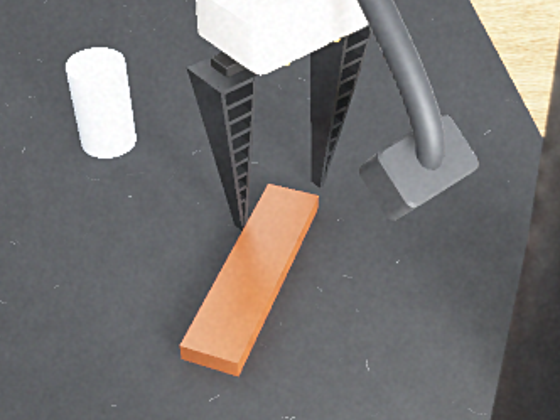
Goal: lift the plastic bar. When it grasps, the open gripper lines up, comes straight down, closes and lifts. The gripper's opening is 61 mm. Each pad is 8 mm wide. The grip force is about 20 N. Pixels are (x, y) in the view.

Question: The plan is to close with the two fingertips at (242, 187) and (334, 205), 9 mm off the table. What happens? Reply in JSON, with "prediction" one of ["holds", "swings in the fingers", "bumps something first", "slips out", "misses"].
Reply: {"prediction": "holds"}
